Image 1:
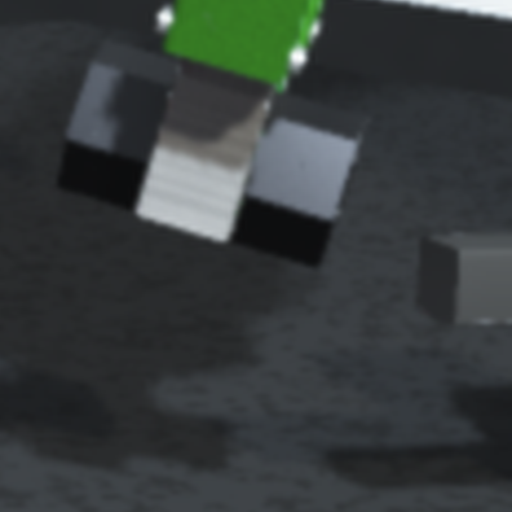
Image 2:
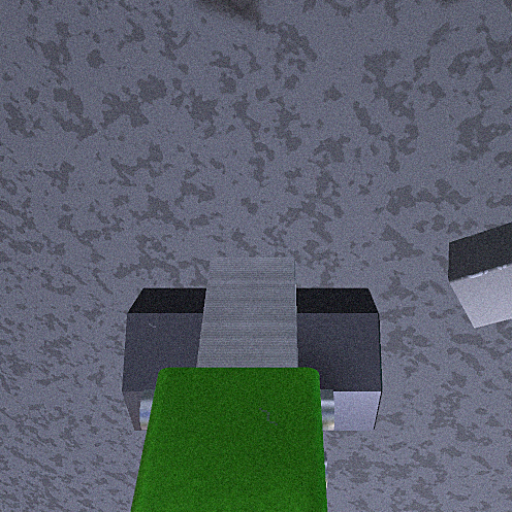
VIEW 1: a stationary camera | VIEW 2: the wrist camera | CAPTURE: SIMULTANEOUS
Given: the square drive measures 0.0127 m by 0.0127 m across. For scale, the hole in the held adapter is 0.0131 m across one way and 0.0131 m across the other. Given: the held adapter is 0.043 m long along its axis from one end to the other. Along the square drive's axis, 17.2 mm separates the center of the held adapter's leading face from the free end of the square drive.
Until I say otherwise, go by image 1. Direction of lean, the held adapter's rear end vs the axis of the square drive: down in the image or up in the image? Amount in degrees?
Up, 19°
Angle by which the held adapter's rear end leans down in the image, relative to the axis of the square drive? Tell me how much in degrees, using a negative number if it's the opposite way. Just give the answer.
-19
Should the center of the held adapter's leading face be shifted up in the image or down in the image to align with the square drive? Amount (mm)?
Down, 14.3 mm
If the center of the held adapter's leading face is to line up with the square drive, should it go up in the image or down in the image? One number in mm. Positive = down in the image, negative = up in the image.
14.3
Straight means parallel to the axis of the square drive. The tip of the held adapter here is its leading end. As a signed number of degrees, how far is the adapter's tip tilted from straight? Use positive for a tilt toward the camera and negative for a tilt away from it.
+28°
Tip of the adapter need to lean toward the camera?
No
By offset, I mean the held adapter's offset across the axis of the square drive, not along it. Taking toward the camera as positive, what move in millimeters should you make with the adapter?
-2.7 mm
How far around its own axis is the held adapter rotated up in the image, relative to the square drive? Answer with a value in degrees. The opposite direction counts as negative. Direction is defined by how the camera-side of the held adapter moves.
-13
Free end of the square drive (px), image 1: (437, 280)
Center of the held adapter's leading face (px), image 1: (344, 194)
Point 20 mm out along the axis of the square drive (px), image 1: (323, 283)
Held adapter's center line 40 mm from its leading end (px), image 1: (100, 119)
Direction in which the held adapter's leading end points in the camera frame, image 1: [0.91, 0.30, -0.28]
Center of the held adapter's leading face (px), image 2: (371, 357)
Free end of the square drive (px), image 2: (461, 284)
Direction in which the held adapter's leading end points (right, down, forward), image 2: [1.00, 0.00, 0.00]
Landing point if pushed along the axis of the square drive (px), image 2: (461, 334)
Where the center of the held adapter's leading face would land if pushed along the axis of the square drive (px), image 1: (442, 192)
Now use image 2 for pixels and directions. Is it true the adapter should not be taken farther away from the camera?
No
